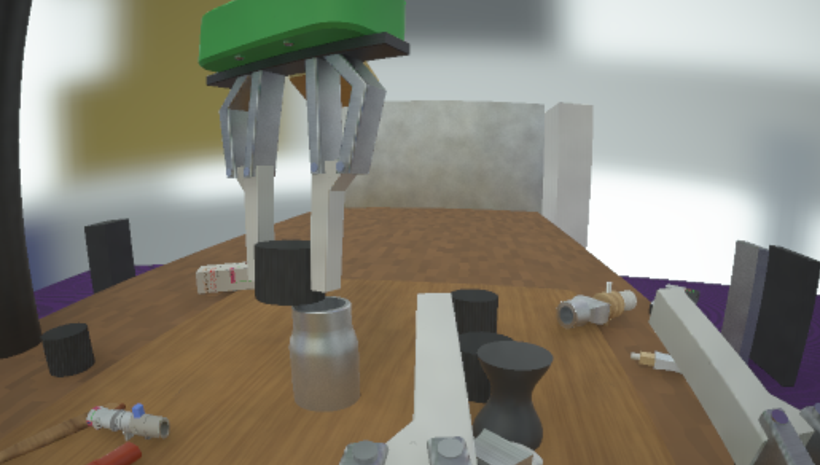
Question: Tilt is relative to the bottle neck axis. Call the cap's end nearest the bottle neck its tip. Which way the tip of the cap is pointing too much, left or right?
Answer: It points too much to the left.
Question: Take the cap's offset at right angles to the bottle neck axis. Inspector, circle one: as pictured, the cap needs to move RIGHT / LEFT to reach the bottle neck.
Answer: Right
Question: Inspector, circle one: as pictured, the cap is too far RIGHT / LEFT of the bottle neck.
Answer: Left
